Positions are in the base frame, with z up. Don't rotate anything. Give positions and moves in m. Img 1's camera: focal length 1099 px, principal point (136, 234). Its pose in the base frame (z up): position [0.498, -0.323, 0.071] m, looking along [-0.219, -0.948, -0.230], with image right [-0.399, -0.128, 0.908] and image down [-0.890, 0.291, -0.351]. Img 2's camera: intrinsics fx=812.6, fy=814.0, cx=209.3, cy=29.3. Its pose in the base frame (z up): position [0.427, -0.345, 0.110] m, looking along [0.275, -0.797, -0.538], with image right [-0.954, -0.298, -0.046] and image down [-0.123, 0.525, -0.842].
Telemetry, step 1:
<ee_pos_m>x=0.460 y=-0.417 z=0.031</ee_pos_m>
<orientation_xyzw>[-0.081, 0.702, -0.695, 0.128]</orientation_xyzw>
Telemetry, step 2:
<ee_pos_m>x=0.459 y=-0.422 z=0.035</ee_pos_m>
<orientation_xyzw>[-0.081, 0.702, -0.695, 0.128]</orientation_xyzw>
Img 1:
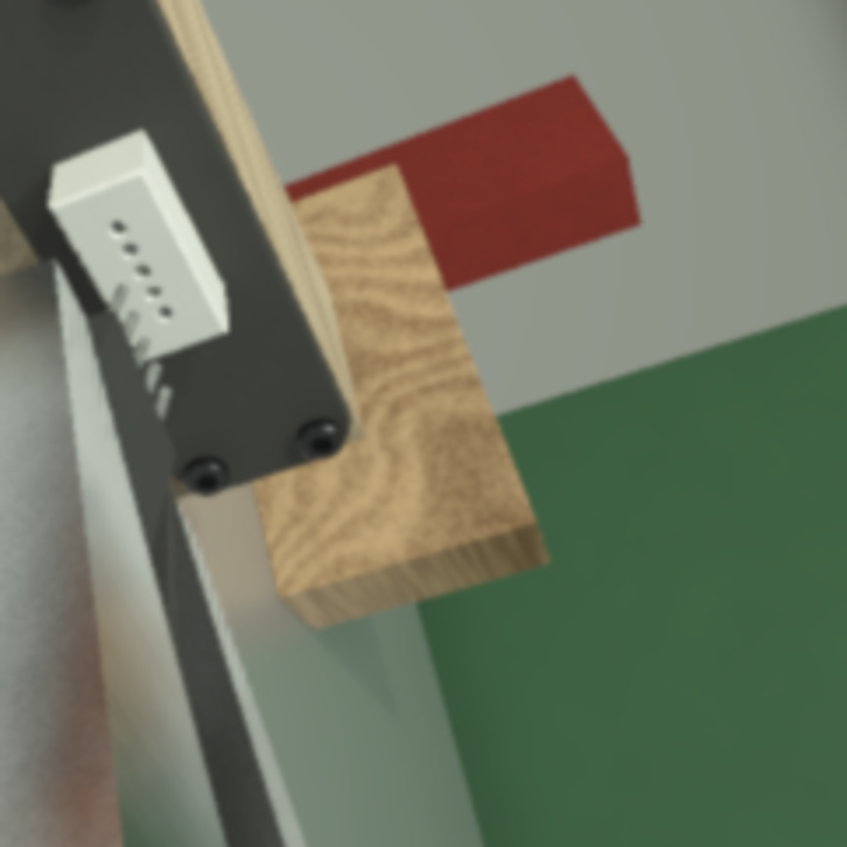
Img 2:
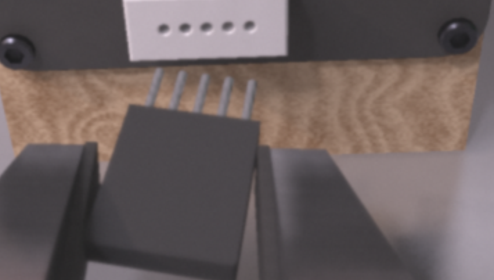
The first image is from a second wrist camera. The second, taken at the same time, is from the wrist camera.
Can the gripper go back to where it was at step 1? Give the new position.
x=0.460 y=-0.417 z=0.031
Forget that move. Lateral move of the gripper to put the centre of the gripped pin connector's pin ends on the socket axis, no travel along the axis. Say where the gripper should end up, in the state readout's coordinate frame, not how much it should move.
x=0.459 y=-0.422 z=0.035
